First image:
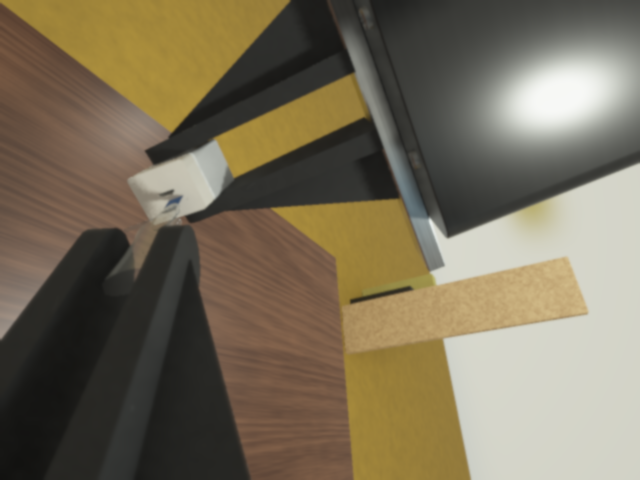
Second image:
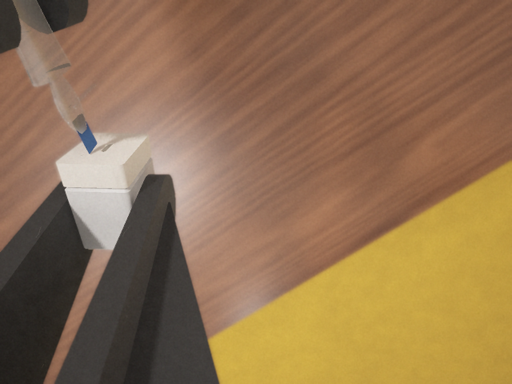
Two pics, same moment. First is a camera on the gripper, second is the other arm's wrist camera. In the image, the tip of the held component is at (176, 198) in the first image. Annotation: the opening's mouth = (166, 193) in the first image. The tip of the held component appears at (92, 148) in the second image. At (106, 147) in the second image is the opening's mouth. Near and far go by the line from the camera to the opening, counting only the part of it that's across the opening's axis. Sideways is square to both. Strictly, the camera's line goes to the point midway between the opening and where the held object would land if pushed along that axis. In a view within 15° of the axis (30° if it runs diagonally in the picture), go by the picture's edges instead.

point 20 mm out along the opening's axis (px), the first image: (123, 224)
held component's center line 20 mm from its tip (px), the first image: (155, 234)
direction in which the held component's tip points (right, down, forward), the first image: [-0.07, -0.49, 0.87]
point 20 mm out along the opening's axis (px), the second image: (84, 53)
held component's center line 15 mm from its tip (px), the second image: (58, 83)
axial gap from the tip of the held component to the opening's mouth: 1 mm
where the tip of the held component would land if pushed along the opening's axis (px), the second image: (93, 151)
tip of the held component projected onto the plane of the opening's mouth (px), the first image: (177, 198)
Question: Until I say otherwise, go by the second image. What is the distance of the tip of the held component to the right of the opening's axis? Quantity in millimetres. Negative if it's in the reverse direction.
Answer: -3
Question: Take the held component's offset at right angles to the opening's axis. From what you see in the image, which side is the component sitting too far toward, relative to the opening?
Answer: The left
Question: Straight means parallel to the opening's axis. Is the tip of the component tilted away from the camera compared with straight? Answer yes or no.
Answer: yes
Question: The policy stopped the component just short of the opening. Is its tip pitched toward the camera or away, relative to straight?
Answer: Its tip is pitched away from the camera.
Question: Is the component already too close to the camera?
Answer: Yes
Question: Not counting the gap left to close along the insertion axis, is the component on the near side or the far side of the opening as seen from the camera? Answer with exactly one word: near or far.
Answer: near
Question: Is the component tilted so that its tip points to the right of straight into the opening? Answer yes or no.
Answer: yes
